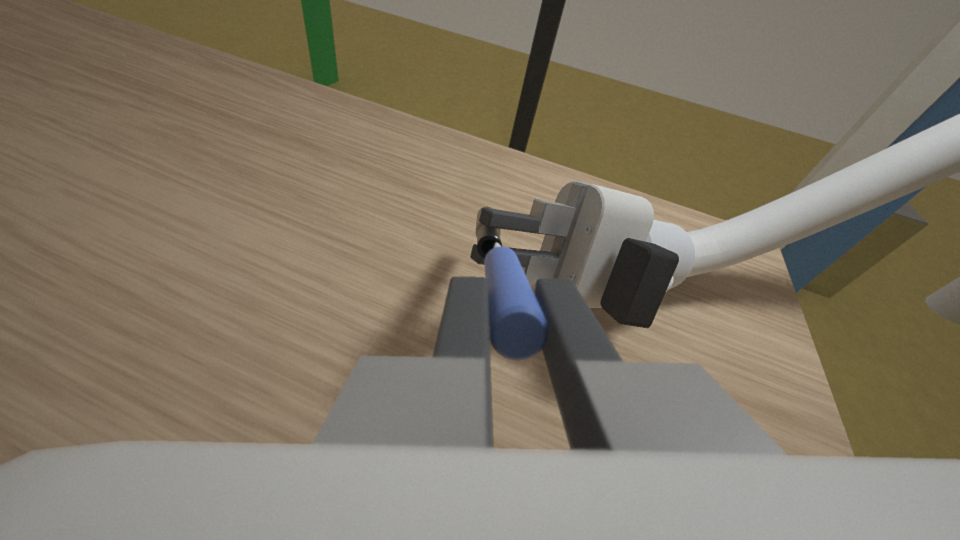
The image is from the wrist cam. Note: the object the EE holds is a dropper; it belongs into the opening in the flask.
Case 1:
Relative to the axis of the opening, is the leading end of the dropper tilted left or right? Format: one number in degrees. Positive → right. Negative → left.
0
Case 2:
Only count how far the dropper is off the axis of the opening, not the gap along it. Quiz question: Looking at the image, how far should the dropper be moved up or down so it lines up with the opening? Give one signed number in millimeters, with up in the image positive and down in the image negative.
-6 mm
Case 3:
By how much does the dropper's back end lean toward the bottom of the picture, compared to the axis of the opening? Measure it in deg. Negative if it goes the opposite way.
0
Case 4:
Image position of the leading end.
(496, 244)
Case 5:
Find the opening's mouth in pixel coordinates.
(489, 247)
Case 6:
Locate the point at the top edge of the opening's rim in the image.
(489, 239)
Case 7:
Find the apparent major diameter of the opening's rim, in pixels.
17 px
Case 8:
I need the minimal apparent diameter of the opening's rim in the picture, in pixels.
17 px
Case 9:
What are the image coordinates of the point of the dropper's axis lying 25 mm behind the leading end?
(499, 256)
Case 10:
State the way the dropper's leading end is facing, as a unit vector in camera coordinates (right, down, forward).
[0.00, -0.26, 0.96]
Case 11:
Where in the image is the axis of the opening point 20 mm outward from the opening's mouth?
(490, 256)
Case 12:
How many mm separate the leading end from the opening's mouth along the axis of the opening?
Hard to tell from nearly end-on: about 19 to 39 mm. A look from the side would help.
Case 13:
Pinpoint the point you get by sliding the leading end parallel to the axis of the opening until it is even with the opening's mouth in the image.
(495, 235)
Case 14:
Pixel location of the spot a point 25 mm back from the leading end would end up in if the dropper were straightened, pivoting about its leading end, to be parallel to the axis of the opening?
(499, 257)
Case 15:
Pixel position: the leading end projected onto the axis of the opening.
(490, 257)
